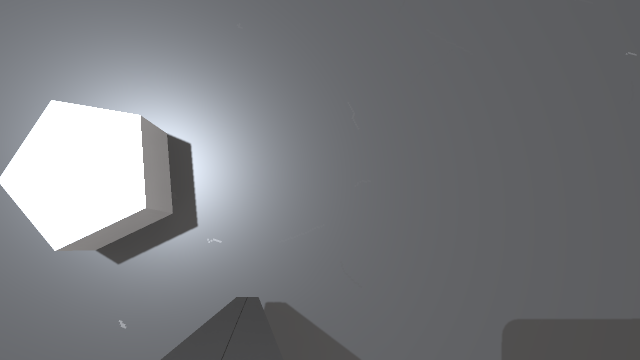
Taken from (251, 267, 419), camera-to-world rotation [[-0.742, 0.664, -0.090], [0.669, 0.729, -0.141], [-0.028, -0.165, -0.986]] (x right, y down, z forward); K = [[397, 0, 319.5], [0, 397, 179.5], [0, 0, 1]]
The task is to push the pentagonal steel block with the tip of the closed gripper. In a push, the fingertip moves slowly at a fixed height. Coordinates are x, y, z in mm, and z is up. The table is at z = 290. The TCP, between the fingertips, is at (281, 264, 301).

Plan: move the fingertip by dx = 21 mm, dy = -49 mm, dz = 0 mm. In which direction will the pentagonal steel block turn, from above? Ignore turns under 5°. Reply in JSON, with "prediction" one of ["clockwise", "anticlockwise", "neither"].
{"prediction": "clockwise"}

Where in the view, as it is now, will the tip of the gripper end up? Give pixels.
(93, 228)

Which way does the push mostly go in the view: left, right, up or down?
left

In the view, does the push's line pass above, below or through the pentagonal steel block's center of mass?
Below it

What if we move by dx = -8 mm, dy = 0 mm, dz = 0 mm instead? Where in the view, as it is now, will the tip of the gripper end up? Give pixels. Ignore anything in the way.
(270, 286)
